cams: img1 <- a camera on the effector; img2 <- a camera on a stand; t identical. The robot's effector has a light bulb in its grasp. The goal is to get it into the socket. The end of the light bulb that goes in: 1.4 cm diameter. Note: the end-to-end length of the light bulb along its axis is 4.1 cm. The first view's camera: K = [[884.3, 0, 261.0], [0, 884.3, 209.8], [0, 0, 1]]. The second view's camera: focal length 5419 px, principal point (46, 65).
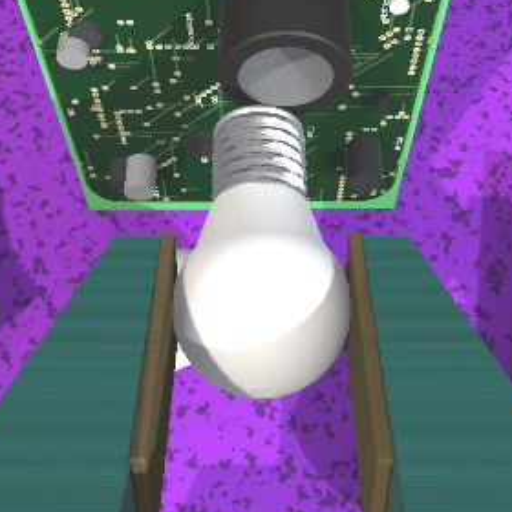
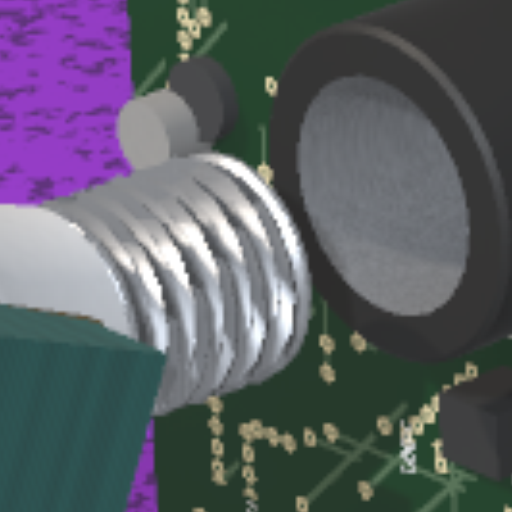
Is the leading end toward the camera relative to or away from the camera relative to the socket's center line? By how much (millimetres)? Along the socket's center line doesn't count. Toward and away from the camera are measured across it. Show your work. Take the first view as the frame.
The first view: leading end at (258, 131), socket at (285, 77)
The second view: leading end at (236, 263), socket at (382, 196)
Let g be the gap along the axis, d the offset away from the first view's camera, and s the offset to the right in the first view
s ≈ -4.2 mm
In the first view it looks 7.8 mm out along the axis: 0.79 g + 0.61 d + 0.01 s = 7.8
In the second view it looks 0.6 mm across the axis (down is positive): 0.89 d + 0.47 s = 0.6
Solving: g = 7.7 mm, d = 2.9 mm
Final answer: Away, 2.9 mm
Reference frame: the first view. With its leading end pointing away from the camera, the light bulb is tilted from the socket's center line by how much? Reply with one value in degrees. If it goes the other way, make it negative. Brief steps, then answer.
Leading end at (258, 131)
30 mm back along its center line: (261, 313)
If it were straight, that would be at (259, 316)
The difference has a component of 3.6 px toward the camera
At about 2.91 px/mm, that's 3.6 / 2.91 = 1.2 mm
Its tail end leans asin(1.2 / 30) = 2° that way, so its leading end points away from the camera
Final answer: 2
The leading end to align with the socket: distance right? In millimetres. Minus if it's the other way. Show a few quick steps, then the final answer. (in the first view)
Leading end at (258, 131), socket at (285, 77)
Gap along the axis ≈ 7.8 mm
Pushed straight in, it lands at (258, 89)
Its miss has a component of 27.4 px left
Scale that way ≈ 6.52 px/mm
Offset = 27.4 / 6.52 = 4.2 mm
Final answer: 4.2
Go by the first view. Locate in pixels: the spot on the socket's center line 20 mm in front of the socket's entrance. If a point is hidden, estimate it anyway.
(288, 191)
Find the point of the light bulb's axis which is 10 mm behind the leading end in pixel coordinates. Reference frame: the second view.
(105, 307)
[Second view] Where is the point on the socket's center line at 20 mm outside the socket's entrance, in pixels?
(118, 297)
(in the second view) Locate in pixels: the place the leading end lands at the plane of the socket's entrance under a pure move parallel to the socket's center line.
(336, 224)
